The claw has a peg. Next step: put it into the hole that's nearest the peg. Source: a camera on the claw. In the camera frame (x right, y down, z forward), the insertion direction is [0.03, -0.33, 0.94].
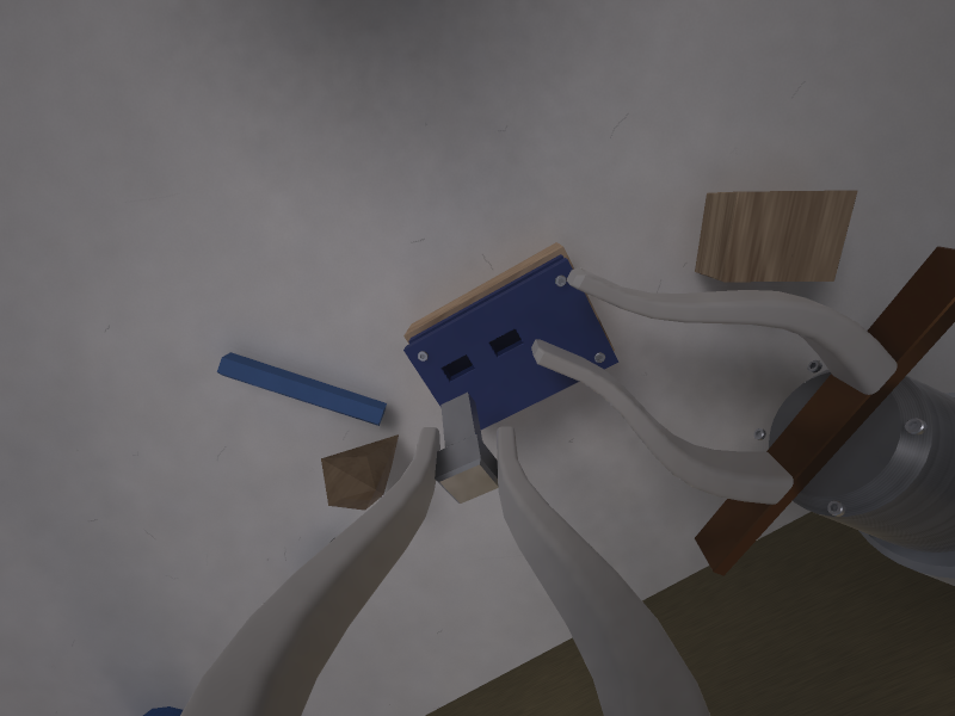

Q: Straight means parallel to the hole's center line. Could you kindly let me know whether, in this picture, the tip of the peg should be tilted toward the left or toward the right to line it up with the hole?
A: The tip should be tilted toward the right.
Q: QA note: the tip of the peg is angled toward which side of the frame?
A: Left
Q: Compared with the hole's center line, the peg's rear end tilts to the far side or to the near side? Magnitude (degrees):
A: 16° to the far side
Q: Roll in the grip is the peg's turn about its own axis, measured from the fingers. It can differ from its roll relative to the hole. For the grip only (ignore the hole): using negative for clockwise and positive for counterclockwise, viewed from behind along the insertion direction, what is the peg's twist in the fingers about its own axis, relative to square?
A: 25°
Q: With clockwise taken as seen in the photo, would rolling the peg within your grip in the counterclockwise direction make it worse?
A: Yes
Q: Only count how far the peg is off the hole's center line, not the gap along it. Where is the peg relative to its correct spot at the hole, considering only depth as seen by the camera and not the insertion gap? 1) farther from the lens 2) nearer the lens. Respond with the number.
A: 1
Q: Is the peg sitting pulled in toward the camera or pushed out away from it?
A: Pushed out away from the camera, 3 mm.
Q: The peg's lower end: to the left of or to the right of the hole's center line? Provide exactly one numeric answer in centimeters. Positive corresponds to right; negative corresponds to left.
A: 0.2
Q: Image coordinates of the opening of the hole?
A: (458, 368)
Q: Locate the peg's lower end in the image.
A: (458, 402)
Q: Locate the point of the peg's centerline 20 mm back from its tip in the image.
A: (464, 447)
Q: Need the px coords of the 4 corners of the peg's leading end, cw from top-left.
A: (443, 404), (467, 392), (473, 400), (449, 411)
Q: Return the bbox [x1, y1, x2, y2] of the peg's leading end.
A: [443, 392, 473, 411]
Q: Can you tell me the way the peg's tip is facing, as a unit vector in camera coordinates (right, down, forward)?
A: [-0.13, -0.60, 0.79]
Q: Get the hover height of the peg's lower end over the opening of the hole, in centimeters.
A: 2.4
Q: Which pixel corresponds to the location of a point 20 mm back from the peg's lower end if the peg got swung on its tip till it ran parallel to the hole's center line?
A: (453, 431)
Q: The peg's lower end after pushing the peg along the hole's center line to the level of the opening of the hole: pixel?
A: (462, 375)
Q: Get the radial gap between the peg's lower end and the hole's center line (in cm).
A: 0.3
